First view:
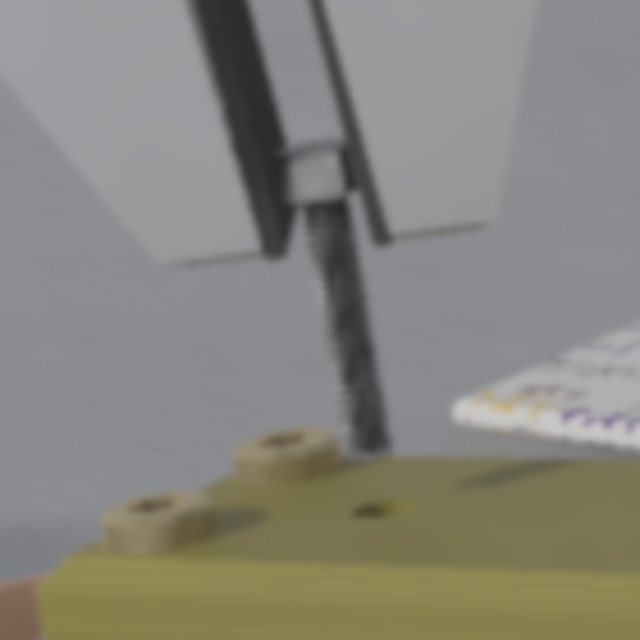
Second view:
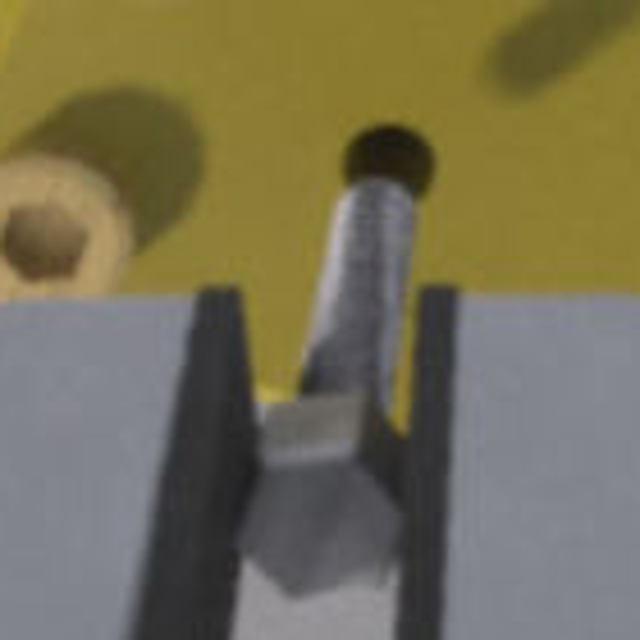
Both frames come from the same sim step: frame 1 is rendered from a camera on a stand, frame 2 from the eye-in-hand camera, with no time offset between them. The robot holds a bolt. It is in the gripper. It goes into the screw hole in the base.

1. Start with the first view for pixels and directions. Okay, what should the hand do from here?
It's lined up and straight, so slide it straight in.
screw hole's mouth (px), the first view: (383,509)
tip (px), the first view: (369,453)
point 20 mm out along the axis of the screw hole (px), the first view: (332,173)
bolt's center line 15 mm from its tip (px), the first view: (325,201)
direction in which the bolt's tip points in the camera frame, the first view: [0.16, 0.95, 0.28]
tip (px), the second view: (376,214)
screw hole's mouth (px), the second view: (389,167)
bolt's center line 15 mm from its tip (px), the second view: (333,458)
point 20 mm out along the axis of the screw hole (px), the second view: (351,497)
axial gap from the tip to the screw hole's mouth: 3.4 mm
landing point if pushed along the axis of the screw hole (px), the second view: (381,171)
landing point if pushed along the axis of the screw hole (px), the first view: (378,510)
